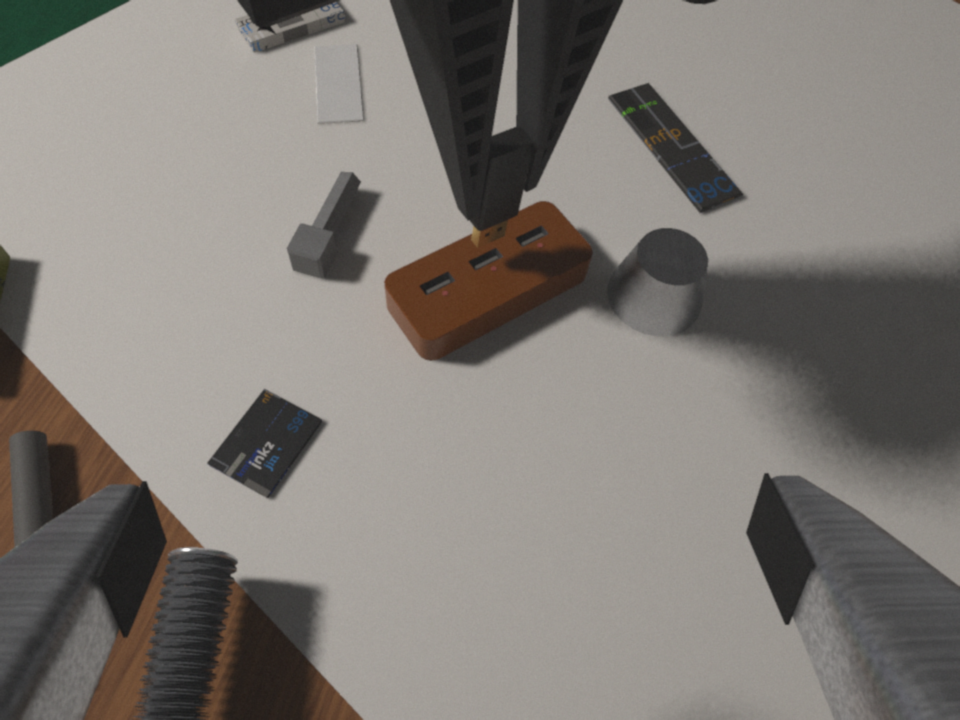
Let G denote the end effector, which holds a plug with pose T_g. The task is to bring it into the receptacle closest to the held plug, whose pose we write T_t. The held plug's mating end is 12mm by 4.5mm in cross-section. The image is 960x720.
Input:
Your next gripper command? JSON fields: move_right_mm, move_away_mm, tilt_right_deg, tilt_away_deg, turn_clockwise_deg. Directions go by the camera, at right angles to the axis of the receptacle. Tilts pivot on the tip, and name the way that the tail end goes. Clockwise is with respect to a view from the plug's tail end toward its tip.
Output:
{"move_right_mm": -0.1, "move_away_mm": -1.1, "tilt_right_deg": -3, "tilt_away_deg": -2, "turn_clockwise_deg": 0}

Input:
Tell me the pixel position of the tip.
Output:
[487, 238]

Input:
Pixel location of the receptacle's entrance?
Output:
[485, 259]

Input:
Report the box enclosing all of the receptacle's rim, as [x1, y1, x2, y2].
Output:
[467, 247, 503, 270]

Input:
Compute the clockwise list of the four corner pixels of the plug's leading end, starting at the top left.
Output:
[470, 239], [498, 228], [505, 236], [477, 248]

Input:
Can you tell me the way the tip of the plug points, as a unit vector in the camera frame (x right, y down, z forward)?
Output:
[-0.11, 0.51, 0.85]

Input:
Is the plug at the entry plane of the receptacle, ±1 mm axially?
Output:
No

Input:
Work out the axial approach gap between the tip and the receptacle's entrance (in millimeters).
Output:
11.0

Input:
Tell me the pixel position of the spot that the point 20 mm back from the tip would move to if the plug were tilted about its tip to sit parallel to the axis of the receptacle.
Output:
[491, 200]

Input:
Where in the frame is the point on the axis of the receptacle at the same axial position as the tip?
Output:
[487, 240]

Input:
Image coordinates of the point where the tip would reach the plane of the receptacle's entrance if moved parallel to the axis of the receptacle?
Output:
[486, 256]
